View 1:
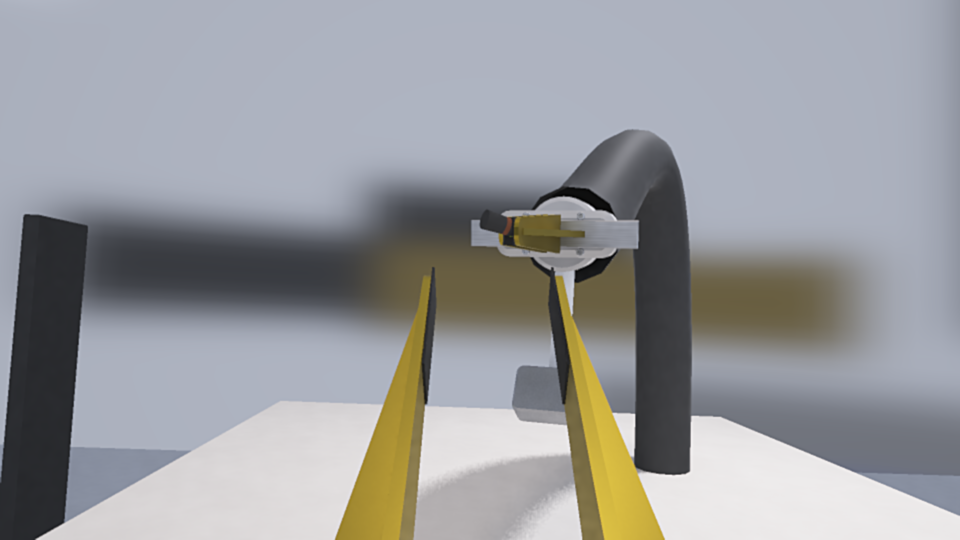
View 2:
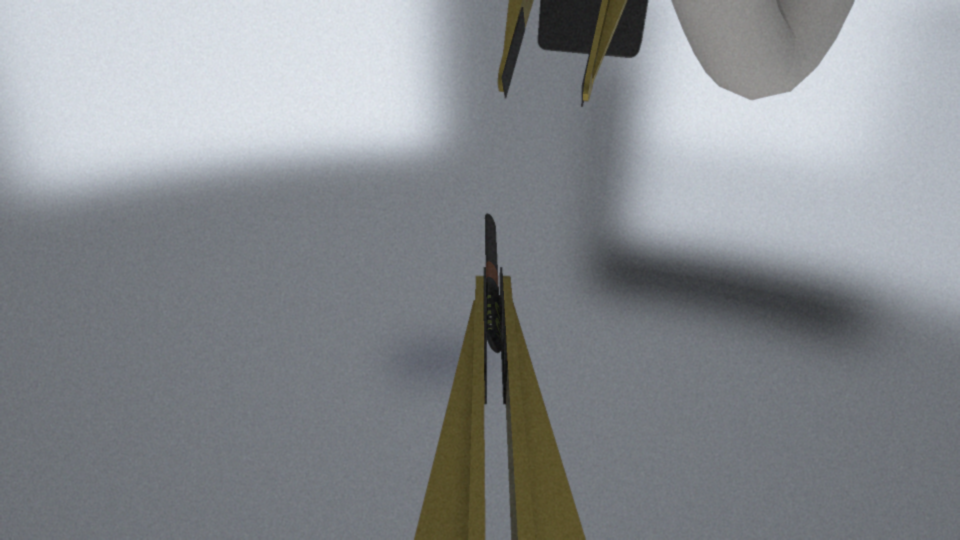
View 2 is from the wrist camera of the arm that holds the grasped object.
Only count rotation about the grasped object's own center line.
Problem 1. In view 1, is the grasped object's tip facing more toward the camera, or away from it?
toward

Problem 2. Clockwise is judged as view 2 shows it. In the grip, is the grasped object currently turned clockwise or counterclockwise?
counterclockwise

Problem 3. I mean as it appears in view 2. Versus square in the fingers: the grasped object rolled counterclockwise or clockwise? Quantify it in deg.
counterclockwise, 18 degrees

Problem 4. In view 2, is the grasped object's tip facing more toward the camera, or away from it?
away
